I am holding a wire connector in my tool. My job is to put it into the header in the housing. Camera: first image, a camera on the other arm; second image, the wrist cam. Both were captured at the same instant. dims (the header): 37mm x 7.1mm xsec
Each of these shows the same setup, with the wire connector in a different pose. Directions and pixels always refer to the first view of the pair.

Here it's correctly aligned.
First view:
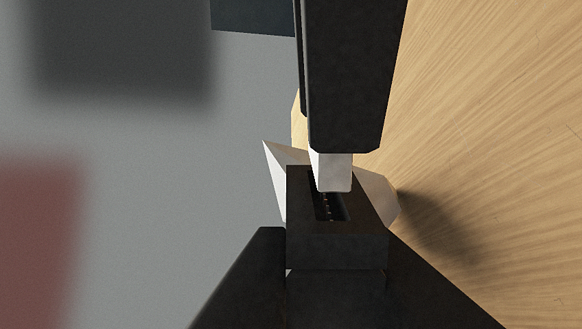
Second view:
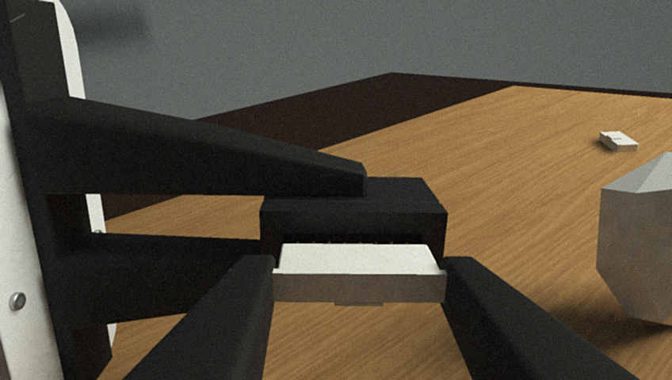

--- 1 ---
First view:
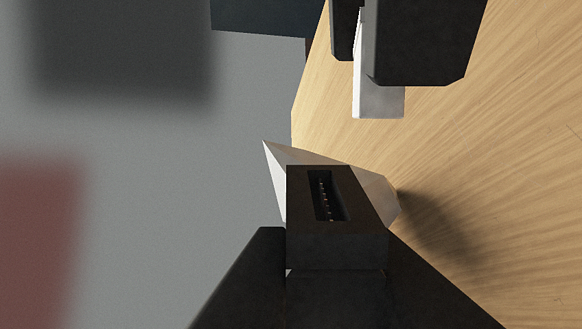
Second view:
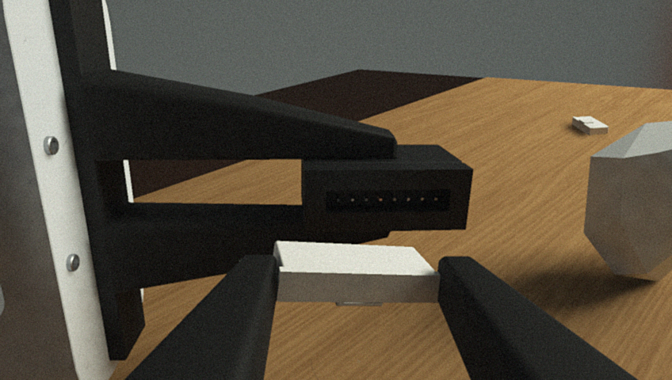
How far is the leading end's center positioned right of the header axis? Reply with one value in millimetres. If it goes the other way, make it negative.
+9.4
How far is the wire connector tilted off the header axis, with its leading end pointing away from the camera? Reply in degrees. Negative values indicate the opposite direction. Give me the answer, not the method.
-8
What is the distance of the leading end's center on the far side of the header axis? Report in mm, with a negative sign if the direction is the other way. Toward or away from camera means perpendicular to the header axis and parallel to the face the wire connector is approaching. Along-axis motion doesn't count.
-13.8
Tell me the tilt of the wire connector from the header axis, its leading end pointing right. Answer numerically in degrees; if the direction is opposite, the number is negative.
+1

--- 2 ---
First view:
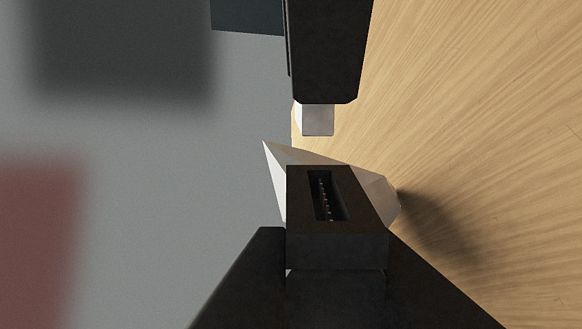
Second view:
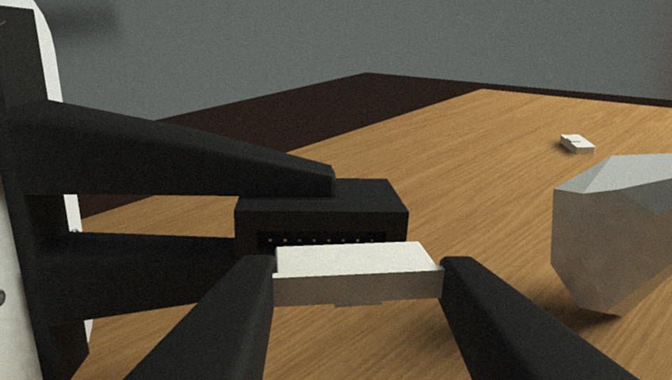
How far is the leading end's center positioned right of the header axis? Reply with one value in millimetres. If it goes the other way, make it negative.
-3.8
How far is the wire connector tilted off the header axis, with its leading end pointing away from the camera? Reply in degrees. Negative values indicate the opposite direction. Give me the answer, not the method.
-3
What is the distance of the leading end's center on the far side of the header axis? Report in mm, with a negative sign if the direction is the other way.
+5.5
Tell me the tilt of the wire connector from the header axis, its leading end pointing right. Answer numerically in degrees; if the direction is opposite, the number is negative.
0
